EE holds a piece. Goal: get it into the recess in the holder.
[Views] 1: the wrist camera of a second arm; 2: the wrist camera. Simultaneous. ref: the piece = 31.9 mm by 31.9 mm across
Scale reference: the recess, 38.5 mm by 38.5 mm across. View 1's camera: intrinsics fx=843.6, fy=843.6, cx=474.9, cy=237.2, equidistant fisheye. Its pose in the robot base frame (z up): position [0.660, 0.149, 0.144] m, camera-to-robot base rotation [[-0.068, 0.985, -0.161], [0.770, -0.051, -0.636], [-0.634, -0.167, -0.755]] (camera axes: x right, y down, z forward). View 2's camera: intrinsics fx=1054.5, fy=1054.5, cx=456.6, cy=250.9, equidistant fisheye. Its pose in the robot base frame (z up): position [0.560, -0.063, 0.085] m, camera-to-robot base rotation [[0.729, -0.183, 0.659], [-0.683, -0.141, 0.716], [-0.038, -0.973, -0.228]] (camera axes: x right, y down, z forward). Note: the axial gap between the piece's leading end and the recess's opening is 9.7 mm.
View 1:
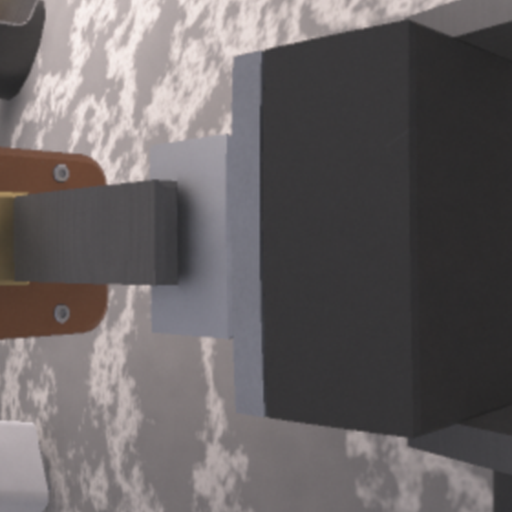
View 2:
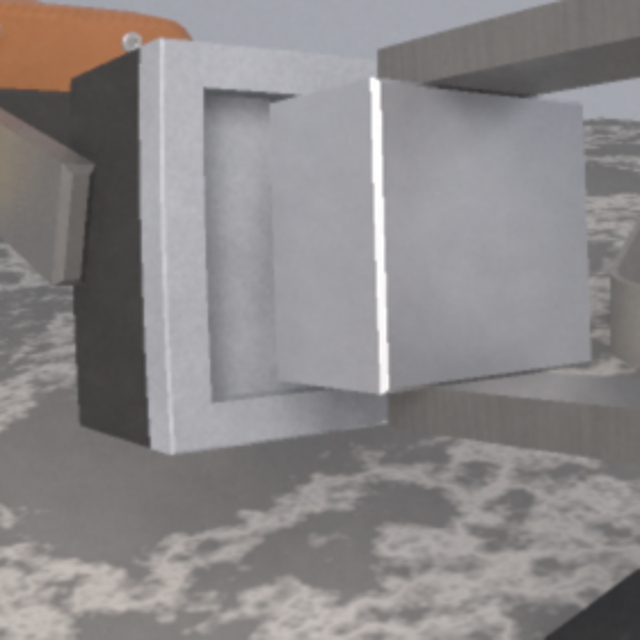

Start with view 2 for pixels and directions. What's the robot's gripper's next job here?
It's lined up and straight, so push it straight in.
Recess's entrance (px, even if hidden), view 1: (341, 235)
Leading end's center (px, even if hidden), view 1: (297, 237)
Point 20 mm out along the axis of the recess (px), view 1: (254, 238)
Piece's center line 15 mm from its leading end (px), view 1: (235, 238)
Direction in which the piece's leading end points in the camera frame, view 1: [0.87, -0.02, -0.50]
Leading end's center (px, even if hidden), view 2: (379, 240)
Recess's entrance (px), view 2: (334, 242)
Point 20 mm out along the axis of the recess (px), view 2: (433, 237)
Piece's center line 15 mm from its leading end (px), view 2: (460, 235)
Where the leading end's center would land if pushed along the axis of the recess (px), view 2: (334, 242)
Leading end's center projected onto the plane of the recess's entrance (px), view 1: (341, 235)
